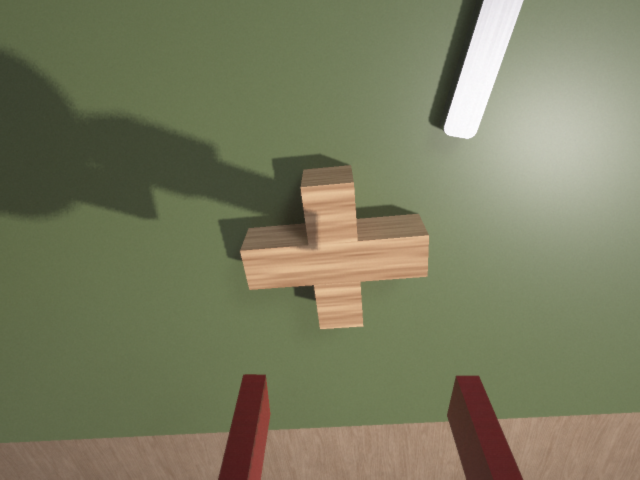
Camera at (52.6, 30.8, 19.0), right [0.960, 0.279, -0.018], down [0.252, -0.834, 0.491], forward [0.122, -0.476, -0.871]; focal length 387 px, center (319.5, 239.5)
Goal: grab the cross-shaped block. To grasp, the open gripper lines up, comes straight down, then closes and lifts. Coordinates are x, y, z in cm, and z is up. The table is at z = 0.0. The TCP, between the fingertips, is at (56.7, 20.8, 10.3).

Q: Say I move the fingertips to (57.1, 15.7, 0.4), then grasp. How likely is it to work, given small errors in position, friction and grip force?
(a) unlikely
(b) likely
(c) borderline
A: c

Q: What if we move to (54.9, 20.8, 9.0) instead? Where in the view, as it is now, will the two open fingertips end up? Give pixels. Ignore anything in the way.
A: (224, 352) and (393, 352)

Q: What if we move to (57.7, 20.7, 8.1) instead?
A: (300, 353) and (457, 353)
